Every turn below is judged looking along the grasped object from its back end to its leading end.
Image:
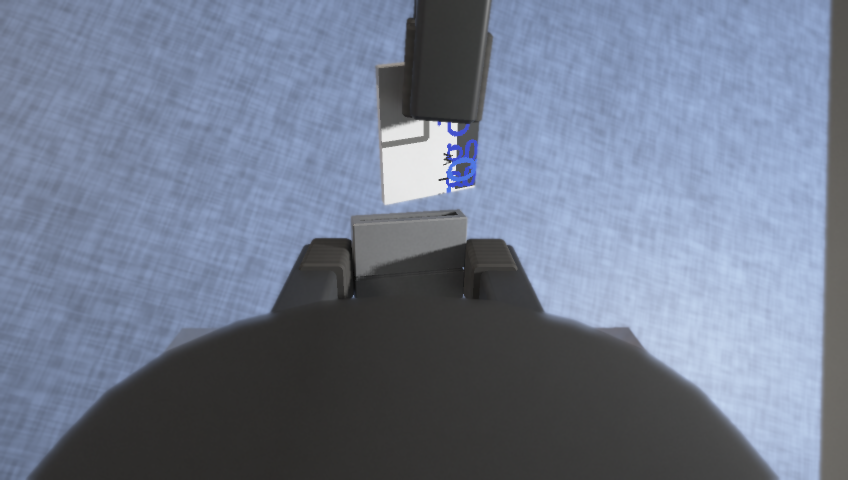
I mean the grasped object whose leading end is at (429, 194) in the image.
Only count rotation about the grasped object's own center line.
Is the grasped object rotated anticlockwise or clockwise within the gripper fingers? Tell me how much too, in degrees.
Anticlockwise, 20.6°
